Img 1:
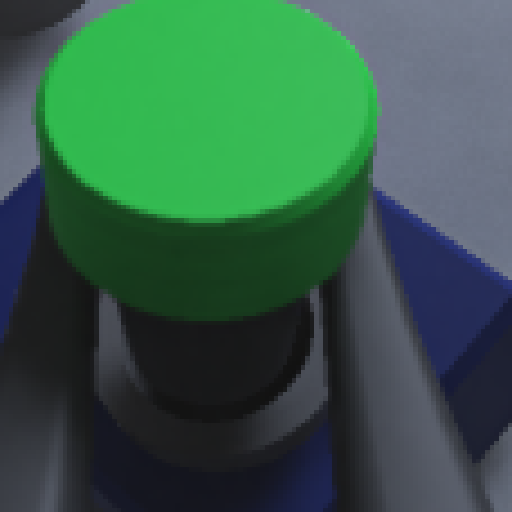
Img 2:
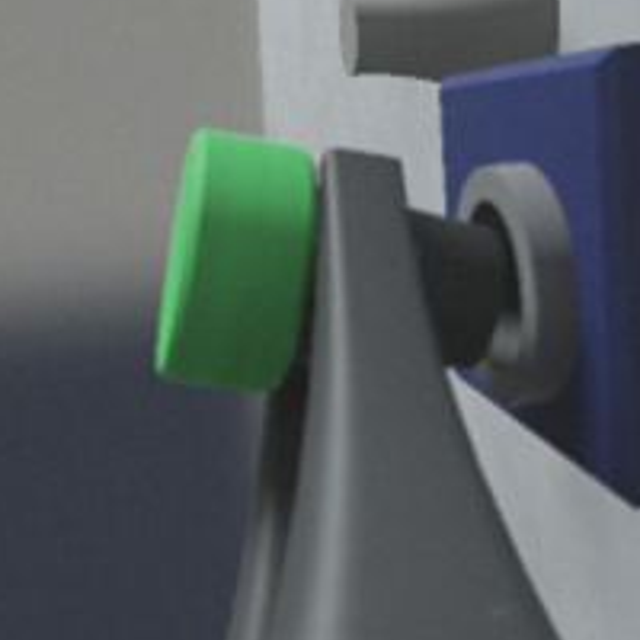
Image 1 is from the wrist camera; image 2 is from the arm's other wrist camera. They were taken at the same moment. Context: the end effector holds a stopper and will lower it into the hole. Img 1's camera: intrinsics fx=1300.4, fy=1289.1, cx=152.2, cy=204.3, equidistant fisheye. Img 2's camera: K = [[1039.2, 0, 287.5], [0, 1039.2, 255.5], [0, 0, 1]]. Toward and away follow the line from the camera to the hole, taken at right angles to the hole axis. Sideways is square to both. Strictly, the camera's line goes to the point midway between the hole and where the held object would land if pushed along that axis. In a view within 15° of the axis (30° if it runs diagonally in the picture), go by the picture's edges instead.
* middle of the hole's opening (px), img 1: (216, 330)
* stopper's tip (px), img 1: (210, 334)
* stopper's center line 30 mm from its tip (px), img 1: (207, 157)
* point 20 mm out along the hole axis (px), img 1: (181, 251)
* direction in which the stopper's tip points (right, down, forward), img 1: [0.04, 0.63, 0.77]
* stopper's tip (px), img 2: (476, 298)
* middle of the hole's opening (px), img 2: (491, 285)
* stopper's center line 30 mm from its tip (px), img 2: (245, 263)
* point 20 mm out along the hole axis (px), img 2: (338, 300)
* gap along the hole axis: 2.3 mm
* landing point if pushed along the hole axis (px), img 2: (493, 296)
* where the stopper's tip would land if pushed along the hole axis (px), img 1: (214, 342)
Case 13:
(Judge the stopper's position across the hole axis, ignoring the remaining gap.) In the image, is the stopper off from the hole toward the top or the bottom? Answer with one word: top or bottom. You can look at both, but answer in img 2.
bottom
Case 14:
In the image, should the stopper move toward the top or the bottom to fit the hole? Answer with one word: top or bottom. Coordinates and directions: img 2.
top
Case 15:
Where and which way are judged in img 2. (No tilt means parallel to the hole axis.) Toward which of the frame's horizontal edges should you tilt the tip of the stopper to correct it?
Toward the top edge
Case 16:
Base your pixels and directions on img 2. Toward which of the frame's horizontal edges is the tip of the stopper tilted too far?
Toward the bottom edge
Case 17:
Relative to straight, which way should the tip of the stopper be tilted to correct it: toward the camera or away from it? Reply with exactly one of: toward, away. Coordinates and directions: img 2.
toward
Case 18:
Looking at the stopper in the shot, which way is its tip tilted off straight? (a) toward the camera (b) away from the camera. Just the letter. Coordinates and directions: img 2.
b
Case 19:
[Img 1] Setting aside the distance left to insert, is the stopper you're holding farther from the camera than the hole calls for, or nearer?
Nearer
